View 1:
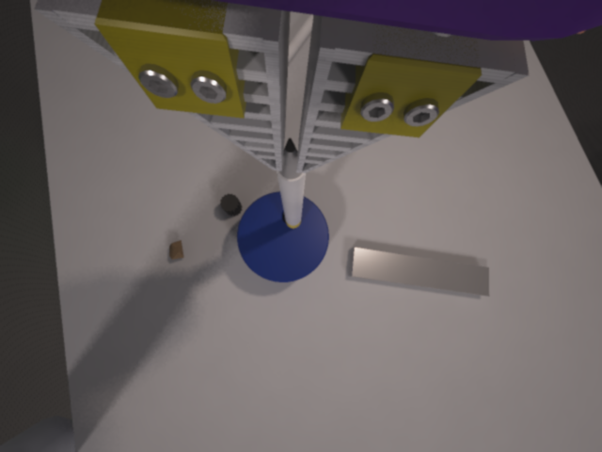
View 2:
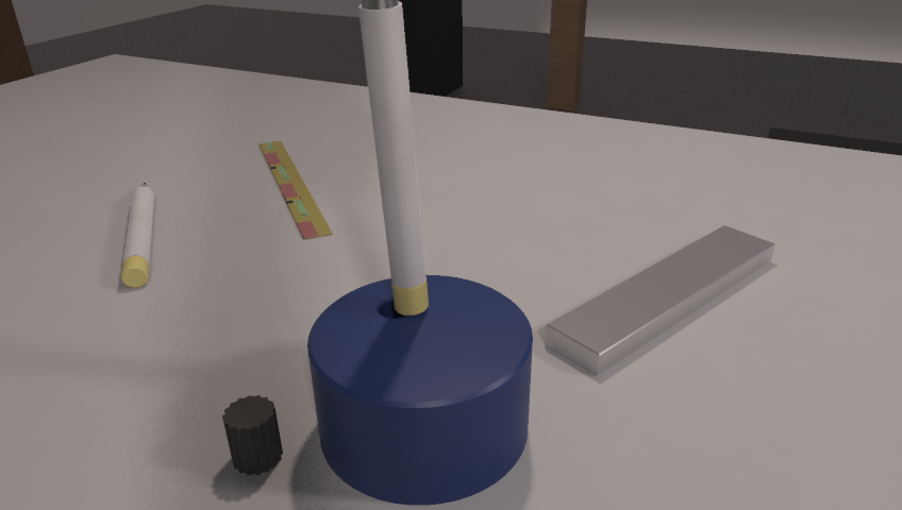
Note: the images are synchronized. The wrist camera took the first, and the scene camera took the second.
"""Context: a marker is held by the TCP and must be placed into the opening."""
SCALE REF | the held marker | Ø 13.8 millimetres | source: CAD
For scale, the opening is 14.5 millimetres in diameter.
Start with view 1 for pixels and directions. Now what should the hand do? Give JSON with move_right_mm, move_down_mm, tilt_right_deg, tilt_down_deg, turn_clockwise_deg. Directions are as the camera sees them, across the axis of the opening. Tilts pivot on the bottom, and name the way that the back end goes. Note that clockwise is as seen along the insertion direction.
{"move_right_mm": -3.6, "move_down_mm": -5.2, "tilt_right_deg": 3, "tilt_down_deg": 0, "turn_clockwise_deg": 0}
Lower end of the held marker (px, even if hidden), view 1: x=293, y=221
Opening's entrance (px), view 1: x=289, y=215
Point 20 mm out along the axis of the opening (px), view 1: x=290, y=210
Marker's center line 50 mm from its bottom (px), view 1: x=292, y=206
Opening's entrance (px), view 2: x=396, y=307
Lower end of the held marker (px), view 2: x=411, y=307
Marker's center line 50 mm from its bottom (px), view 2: x=400, y=196
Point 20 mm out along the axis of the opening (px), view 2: x=393, y=264
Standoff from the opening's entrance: 0.5 mm
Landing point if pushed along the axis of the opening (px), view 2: x=411, y=308
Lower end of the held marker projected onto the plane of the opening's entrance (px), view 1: x=293, y=221
